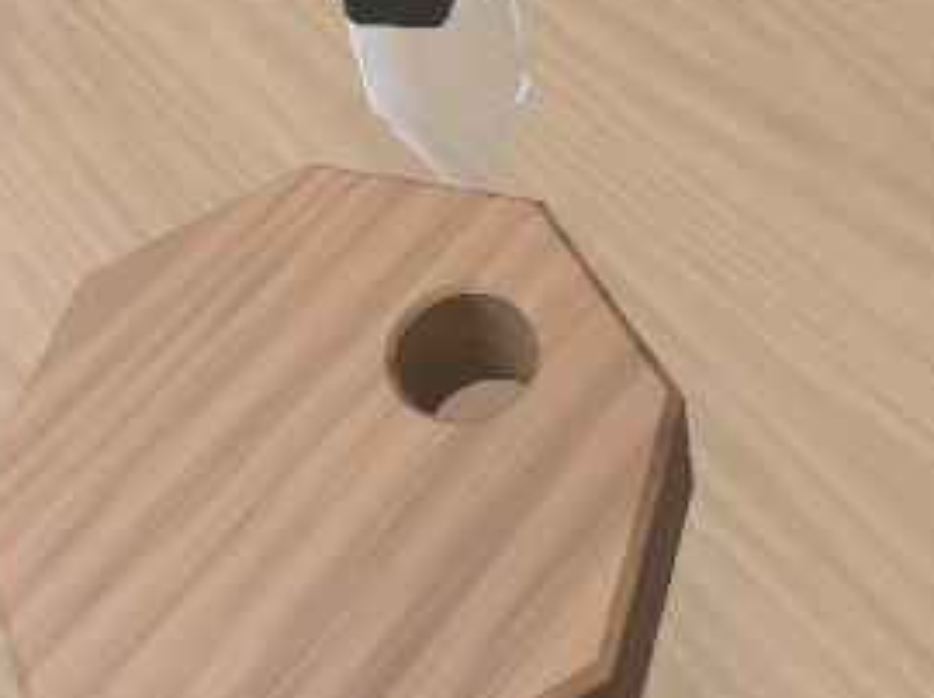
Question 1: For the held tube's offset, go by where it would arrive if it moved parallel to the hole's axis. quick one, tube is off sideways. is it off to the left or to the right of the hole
to the right
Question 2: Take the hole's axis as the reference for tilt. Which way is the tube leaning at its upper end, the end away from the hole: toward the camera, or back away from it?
Back away from it
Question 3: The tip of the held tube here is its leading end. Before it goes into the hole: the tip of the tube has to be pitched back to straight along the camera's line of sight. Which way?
Away from the lens
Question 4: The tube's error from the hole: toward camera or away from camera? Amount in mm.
Toward camera, 12.8 mm.
